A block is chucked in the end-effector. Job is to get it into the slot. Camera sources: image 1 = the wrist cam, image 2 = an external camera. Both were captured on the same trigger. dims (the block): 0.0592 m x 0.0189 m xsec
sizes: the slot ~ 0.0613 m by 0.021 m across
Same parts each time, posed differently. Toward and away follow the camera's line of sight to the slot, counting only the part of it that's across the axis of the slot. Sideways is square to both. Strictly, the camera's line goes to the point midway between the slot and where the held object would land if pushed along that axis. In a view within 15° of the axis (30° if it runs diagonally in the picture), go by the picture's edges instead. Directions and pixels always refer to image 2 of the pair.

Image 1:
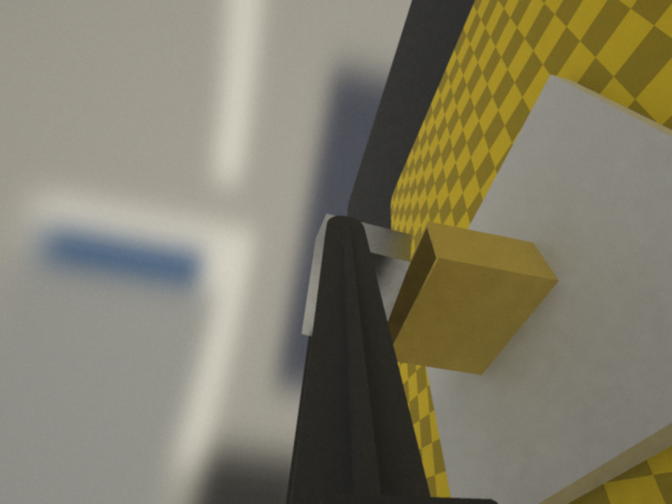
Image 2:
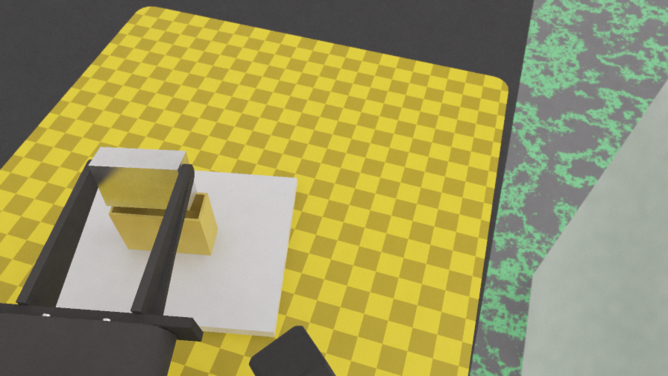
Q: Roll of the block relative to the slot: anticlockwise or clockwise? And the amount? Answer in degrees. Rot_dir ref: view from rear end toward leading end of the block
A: clockwise, 1°
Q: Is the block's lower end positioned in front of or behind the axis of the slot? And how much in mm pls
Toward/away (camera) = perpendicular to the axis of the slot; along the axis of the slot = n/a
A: behind, 1.9 mm
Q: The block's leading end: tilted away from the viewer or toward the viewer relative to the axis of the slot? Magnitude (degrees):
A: toward, 10°
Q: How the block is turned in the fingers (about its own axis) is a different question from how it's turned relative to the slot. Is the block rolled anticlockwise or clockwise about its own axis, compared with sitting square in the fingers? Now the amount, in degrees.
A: 0°
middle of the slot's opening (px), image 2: (158, 203)
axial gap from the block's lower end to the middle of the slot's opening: 5.2 mm

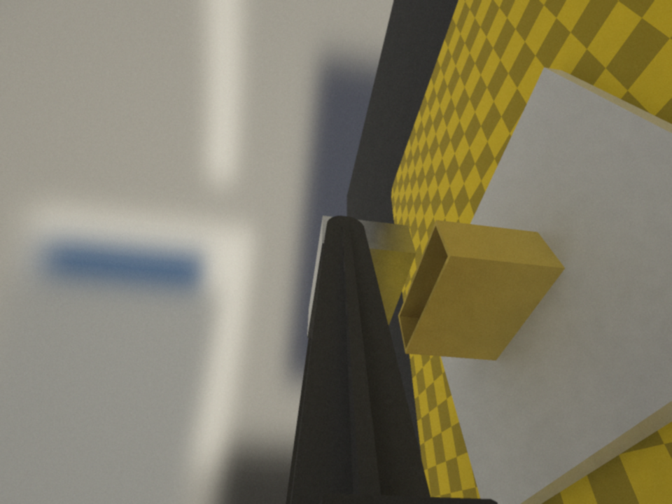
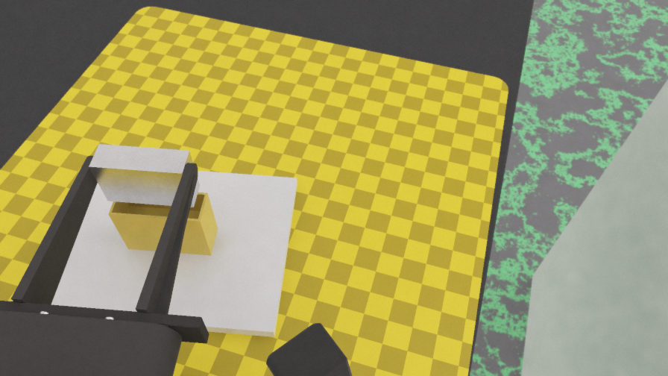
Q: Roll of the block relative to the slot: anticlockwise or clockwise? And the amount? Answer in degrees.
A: 0°
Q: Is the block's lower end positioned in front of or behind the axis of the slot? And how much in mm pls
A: 0.0 mm
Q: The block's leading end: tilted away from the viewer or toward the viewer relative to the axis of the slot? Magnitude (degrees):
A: 0°
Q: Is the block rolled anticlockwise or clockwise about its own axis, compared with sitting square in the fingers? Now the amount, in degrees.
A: 0°
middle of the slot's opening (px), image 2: (158, 203)
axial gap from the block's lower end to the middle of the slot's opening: 12.4 mm
